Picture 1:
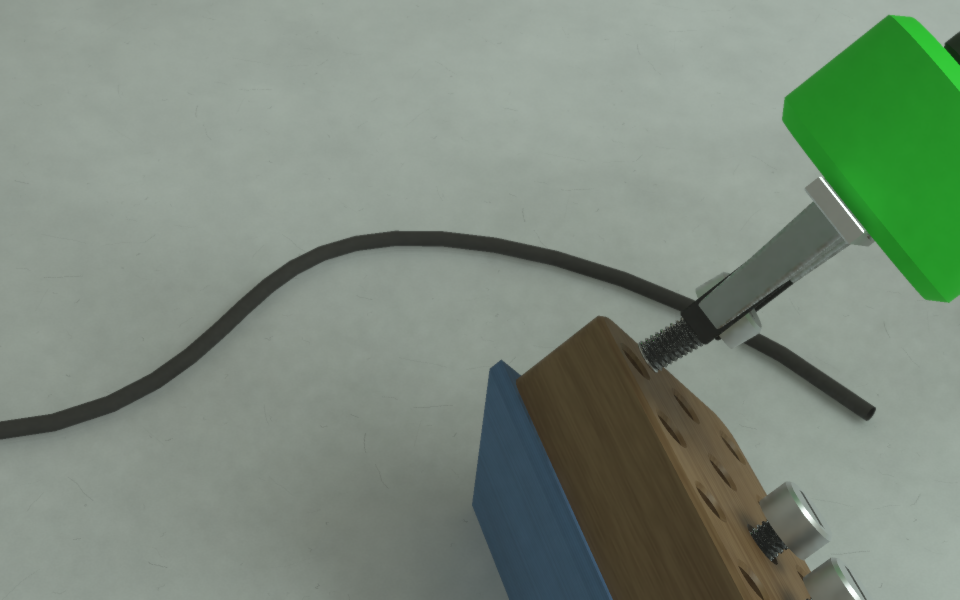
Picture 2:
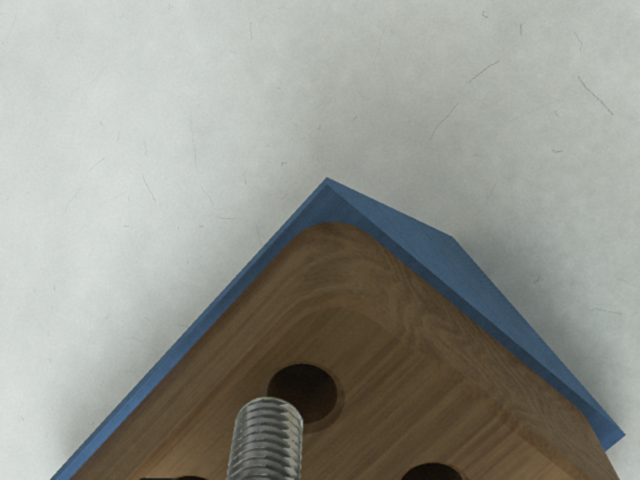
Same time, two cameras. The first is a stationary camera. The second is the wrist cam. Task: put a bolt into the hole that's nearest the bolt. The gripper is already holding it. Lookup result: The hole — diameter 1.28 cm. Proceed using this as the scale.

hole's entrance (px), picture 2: (301, 398)

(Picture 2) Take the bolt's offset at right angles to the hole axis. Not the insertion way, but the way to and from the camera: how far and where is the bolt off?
2 mm too far from the camera

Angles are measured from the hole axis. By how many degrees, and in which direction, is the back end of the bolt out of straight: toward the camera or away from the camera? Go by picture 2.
7°, away from the camera

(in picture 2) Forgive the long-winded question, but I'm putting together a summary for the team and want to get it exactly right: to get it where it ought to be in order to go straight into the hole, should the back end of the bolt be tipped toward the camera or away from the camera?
Toward
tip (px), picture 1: (646, 358)
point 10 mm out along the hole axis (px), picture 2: (300, 431)
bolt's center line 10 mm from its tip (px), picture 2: (265, 463)
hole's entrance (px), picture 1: (635, 361)
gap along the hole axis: 5 mm

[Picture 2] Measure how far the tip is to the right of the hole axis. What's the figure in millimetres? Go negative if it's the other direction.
-5

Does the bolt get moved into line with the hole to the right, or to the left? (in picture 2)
right
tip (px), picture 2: (269, 421)
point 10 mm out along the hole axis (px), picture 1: (659, 343)
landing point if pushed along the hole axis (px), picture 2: (271, 406)
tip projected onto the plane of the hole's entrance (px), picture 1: (635, 366)
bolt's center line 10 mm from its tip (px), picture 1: (672, 342)
